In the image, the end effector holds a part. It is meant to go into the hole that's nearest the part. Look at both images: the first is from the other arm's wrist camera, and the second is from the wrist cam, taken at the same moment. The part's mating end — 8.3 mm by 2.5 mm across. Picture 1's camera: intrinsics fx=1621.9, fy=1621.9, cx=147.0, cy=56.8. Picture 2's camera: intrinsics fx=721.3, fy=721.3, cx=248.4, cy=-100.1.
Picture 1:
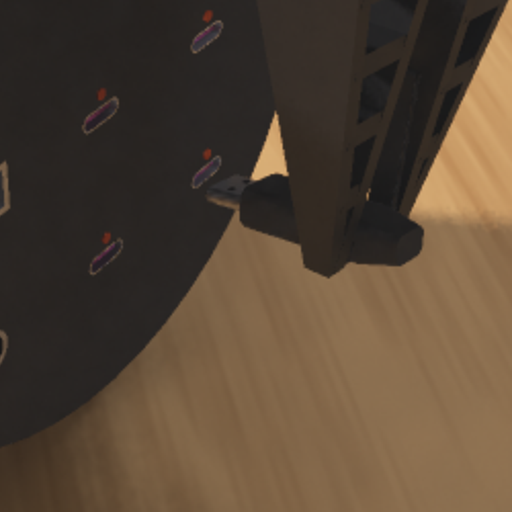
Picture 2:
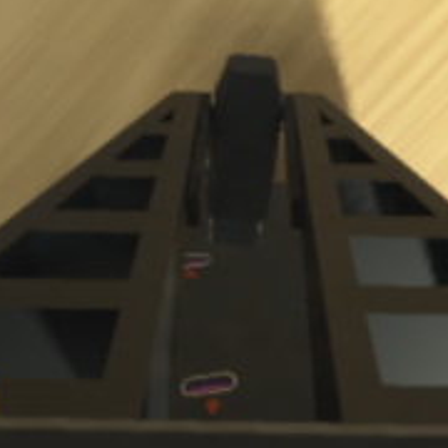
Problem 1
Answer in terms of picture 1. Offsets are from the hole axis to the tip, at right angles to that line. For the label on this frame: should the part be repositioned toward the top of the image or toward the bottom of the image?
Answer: Top
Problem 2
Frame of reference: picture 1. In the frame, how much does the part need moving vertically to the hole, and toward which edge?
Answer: 3 mm, toward the top edge
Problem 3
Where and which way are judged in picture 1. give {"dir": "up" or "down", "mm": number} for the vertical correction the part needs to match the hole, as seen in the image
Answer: {"dir": "up", "mm": 3}
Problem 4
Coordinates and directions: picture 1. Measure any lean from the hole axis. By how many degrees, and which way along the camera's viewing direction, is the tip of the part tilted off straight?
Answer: 7.4° away from the camera
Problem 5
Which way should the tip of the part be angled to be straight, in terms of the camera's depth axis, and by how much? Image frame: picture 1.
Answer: Toward the camera, 7.4°
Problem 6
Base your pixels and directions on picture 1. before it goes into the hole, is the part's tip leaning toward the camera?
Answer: no
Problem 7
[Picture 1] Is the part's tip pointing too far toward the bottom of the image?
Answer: Yes
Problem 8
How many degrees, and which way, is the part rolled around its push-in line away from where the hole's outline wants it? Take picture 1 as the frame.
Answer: 11.9° clockwise.
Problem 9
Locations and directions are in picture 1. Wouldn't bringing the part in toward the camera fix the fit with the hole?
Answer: No
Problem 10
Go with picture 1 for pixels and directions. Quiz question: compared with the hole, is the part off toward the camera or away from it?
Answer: Toward it
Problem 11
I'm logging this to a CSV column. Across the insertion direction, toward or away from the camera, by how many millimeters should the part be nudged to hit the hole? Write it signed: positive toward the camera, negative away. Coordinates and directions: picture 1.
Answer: -3
